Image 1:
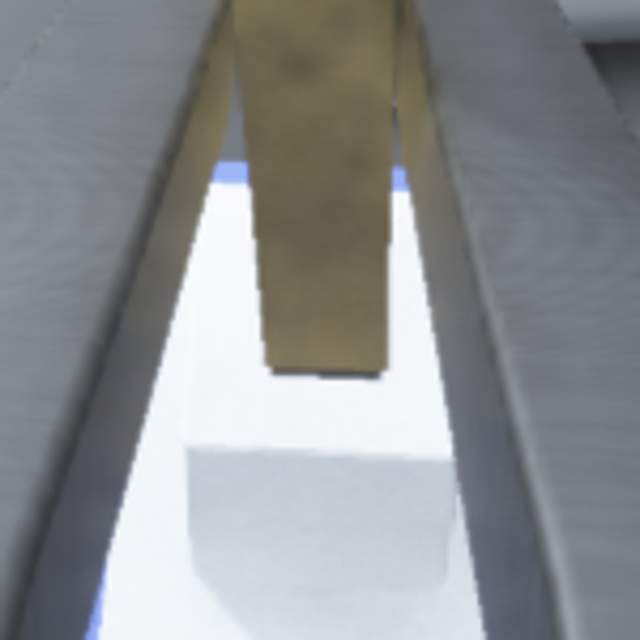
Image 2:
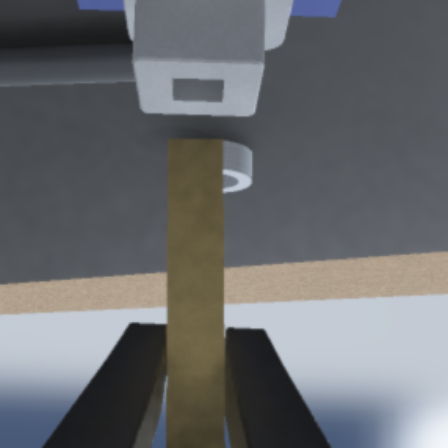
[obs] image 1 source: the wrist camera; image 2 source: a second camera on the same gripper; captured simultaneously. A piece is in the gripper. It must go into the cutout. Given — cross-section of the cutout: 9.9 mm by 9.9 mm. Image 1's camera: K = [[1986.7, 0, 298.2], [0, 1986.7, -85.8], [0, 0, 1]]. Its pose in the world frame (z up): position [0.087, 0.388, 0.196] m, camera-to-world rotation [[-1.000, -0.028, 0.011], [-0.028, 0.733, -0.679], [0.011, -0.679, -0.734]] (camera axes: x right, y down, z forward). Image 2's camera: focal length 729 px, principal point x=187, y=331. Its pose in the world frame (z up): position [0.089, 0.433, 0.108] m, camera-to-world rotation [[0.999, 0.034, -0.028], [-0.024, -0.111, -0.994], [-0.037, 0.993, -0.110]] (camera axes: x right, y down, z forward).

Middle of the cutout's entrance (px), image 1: x=328, y=327
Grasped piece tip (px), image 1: x=328, y=313
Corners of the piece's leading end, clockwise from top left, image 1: x=270, y=258, x=391, y=261, x=389, y=371, x=263, y=367
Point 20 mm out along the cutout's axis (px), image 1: x=333, y=193
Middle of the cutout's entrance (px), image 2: x=197, y=90
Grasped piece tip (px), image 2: x=195, y=149
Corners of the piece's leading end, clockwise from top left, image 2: x=167, y=138, x=223, y=138, x=221, y=159, x=169, y=159
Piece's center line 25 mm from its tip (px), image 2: x=195, y=286
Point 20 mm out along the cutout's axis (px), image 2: x=194, y=192
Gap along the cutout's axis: 14 mm
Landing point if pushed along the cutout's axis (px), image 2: x=198, y=72
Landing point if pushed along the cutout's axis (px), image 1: x=324, y=405
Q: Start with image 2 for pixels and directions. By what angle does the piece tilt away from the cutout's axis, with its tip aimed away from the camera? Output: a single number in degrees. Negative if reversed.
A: 2
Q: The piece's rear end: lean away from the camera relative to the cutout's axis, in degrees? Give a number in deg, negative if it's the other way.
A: -2
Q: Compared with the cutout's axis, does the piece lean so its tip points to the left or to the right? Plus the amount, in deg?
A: 2° left
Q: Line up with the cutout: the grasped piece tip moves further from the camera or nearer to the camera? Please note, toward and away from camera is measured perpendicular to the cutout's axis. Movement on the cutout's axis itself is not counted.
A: Further
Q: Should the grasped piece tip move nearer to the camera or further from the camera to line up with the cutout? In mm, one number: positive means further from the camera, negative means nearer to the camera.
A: 7
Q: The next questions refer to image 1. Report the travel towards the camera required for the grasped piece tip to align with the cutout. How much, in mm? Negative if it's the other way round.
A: -7
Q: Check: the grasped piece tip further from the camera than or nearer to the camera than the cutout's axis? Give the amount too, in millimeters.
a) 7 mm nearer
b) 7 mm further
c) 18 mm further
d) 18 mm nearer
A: a
